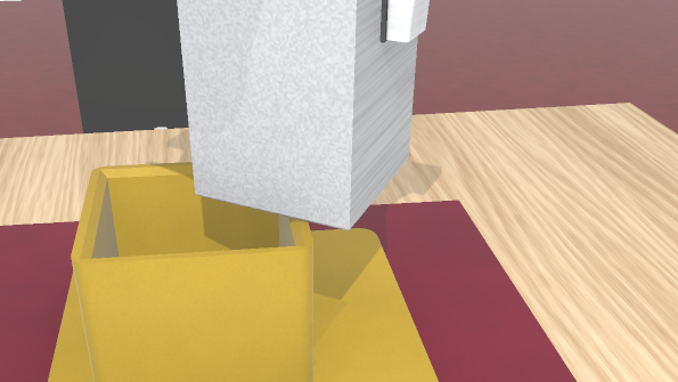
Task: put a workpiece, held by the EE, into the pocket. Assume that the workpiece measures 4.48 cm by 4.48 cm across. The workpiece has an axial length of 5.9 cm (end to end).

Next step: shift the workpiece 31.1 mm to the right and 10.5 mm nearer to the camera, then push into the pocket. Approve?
Not yet. That move goes the wrong way. Tilt the workpiece's upper end 3 deg further from the camera, pivoting on its leading end. Turn it 32 deg anticlockwise, as seen from its upper end. Move the workpiece 31.1 mm to the left and 10.5 mm nearer to the camera. Then guide it straight in.
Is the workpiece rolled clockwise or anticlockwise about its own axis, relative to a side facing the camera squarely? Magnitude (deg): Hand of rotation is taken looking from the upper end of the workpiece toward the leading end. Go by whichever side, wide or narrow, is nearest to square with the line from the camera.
clockwise, 25 deg
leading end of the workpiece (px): [306, 178]
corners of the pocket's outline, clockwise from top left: [106, 171], [277, 163], [295, 242], [89, 254]
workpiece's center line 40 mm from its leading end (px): [305, 34]
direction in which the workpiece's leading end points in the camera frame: [-0.01, 0.81, 0.59]
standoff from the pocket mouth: 1.8 mm
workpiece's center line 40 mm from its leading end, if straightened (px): [305, 32]
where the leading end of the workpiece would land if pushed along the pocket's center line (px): [306, 184]
